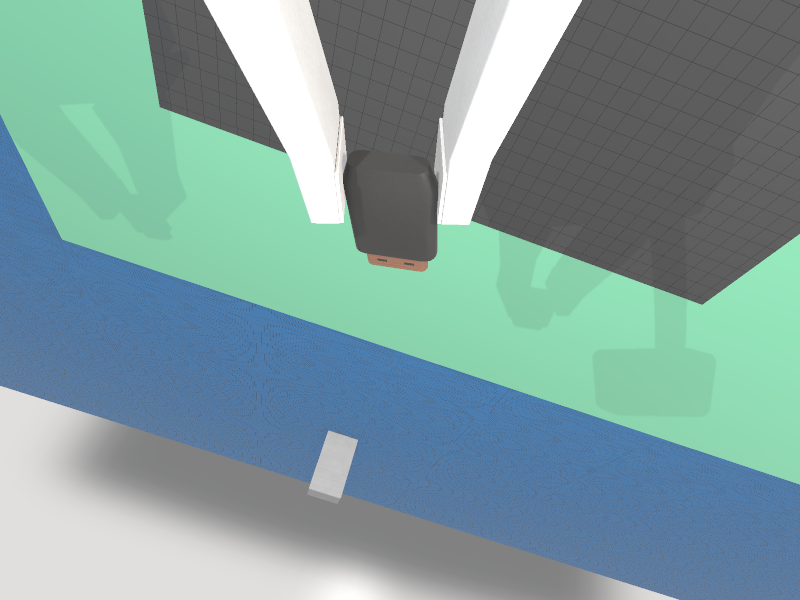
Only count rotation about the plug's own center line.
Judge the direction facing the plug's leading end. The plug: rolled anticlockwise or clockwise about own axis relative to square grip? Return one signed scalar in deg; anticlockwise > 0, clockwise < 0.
+13
